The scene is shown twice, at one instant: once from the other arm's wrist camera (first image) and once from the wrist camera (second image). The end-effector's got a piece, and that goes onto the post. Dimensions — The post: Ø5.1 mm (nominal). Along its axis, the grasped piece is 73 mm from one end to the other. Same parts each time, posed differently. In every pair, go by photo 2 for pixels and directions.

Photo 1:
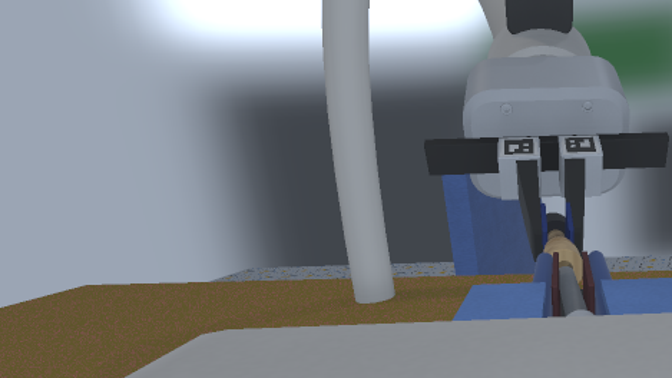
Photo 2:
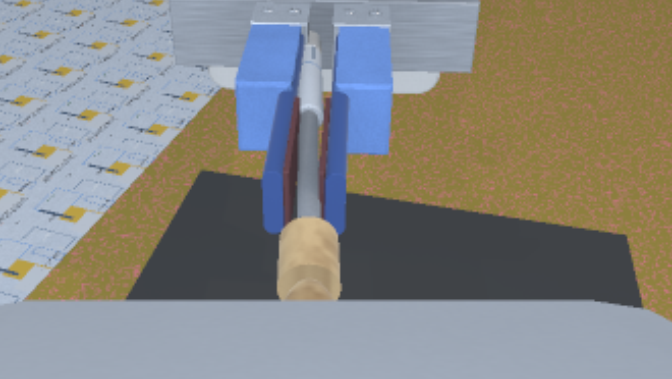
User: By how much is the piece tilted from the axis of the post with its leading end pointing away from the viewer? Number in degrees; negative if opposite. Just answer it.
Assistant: 0
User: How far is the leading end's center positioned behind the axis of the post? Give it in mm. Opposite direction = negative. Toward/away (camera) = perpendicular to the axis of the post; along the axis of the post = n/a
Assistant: -0.1
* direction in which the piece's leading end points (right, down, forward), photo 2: [0.00, -0.57, 0.82]

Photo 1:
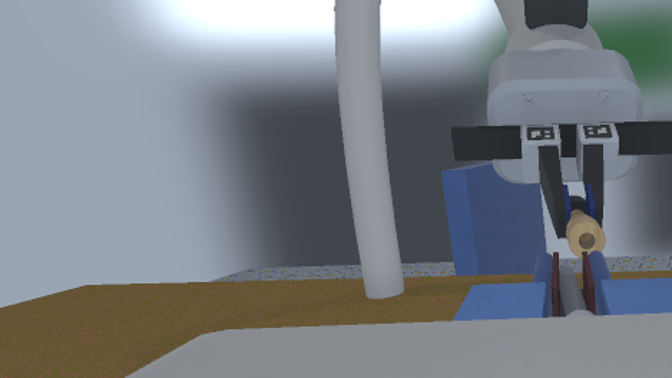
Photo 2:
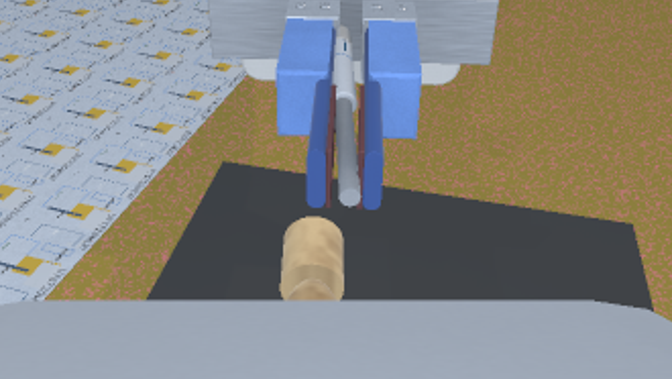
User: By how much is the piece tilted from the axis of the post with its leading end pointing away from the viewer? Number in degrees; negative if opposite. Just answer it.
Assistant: 0
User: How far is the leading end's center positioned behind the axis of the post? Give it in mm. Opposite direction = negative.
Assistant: -5.6
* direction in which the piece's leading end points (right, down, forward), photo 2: [0.02, -0.57, 0.82]
